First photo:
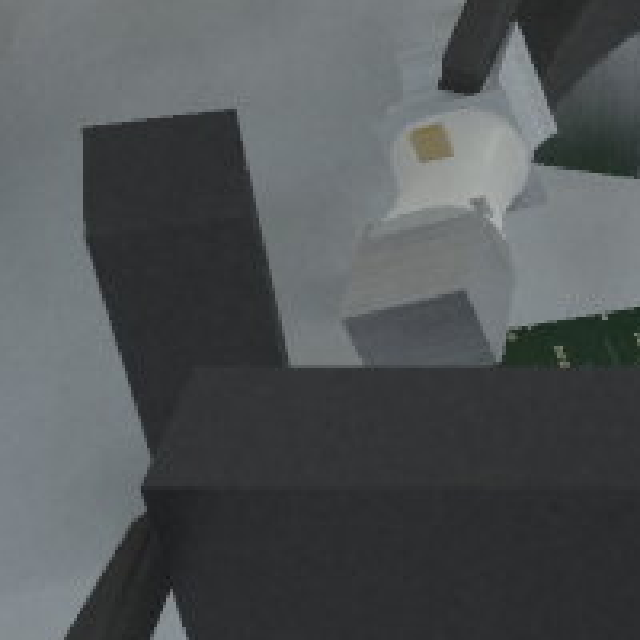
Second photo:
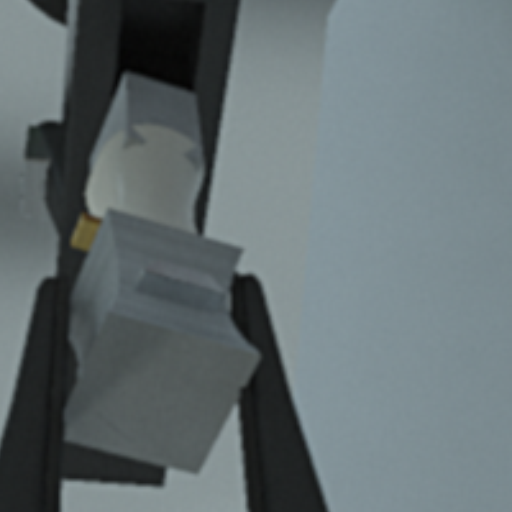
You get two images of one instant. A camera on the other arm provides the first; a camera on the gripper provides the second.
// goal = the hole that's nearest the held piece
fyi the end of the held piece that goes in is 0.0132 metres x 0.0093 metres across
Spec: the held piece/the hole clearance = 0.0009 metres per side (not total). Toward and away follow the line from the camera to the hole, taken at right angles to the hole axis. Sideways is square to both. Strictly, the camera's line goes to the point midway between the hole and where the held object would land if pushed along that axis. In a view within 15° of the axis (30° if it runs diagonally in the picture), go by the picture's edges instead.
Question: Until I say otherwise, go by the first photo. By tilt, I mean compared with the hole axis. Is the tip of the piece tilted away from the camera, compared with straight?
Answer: No
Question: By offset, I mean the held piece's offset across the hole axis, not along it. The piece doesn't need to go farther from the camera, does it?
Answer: Yes, it does.
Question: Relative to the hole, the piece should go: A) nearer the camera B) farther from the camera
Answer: B
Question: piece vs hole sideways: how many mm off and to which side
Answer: 1.6 mm, right
